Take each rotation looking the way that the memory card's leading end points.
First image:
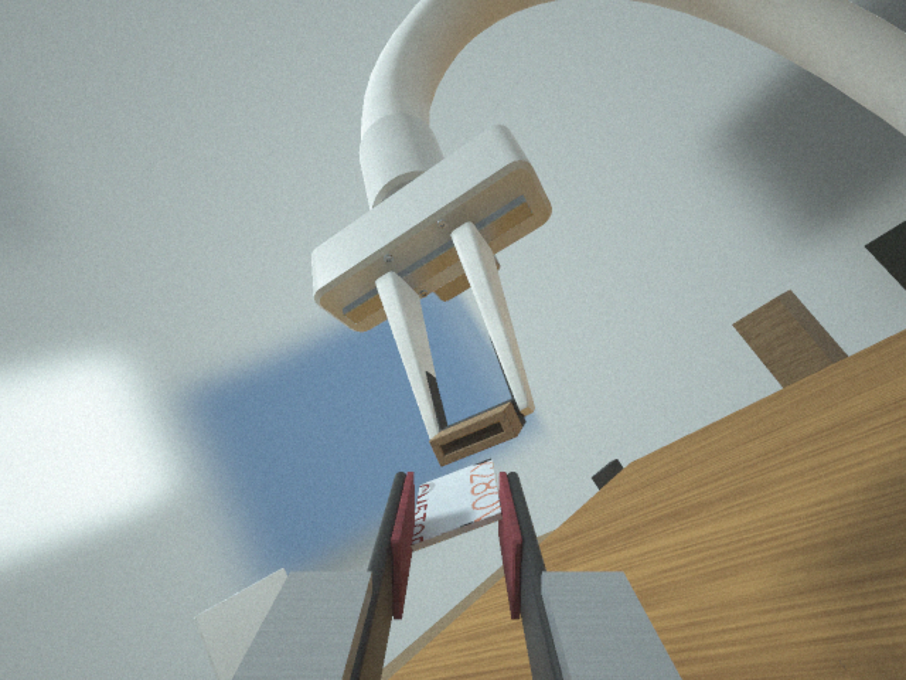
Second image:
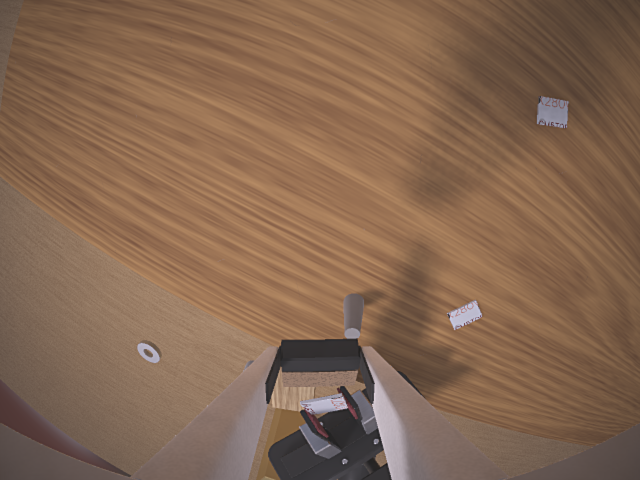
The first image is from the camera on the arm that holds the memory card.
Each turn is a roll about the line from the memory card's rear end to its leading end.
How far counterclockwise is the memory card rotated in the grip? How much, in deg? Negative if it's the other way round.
22
